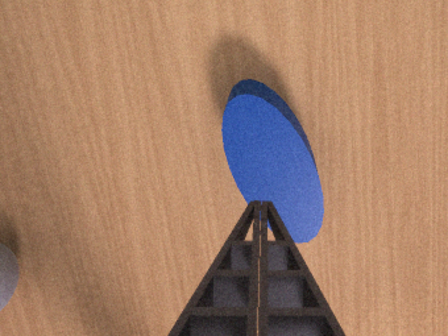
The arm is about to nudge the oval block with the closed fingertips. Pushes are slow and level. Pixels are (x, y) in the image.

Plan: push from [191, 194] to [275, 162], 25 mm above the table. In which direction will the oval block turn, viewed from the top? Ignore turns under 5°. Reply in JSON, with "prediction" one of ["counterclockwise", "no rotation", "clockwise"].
{"prediction": "no rotation"}
